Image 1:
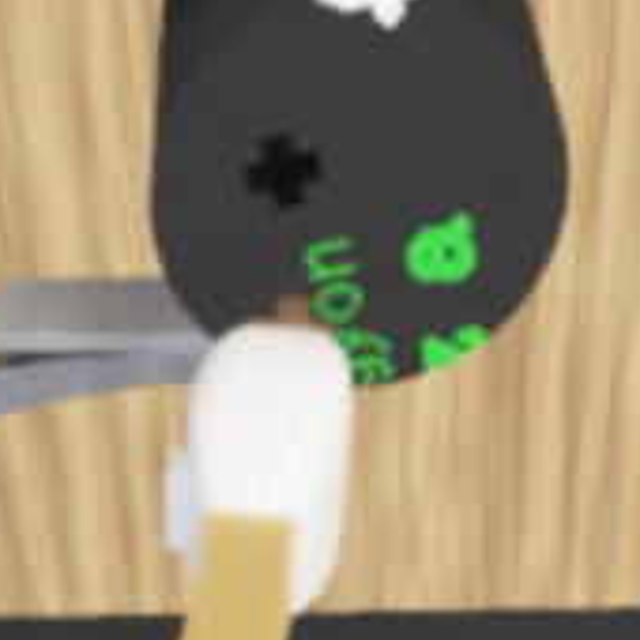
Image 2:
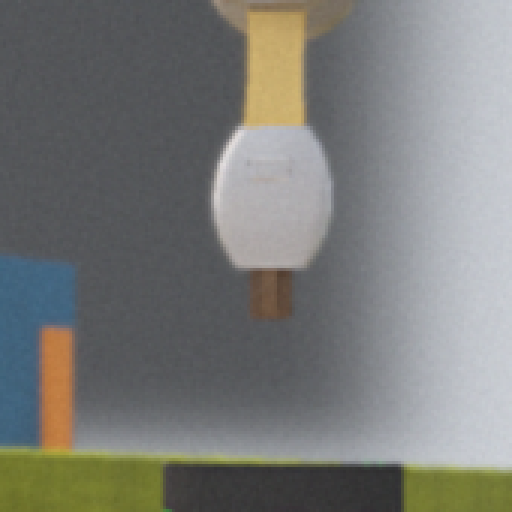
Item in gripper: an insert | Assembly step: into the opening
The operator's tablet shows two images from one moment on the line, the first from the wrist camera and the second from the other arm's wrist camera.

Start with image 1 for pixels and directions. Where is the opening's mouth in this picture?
(282, 172)
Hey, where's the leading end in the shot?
(294, 330)
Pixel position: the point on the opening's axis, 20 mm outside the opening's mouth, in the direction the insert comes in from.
(289, 320)
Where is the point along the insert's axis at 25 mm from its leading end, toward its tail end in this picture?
(246, 576)
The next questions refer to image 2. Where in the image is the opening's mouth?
(257, 463)
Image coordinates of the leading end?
(270, 318)
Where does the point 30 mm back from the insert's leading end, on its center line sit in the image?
(275, 78)
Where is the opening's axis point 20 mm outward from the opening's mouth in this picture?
(257, 307)
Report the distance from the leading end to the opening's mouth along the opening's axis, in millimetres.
18.6 mm
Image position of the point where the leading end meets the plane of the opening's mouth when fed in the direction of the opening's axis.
(270, 463)
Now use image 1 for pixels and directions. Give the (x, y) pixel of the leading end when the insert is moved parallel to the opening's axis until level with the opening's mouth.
(288, 193)
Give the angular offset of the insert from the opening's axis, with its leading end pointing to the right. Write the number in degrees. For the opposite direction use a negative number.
+8
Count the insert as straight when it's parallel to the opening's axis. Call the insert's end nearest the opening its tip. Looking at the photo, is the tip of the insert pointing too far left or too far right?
It's pointing too far right.
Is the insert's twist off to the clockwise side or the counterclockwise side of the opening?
clockwise
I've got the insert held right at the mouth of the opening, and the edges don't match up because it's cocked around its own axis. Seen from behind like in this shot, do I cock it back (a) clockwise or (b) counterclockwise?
b
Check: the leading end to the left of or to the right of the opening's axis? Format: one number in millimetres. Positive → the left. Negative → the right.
-0.3
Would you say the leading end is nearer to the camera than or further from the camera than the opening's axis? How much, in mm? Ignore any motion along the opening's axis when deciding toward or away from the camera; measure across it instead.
further, 1.6 mm
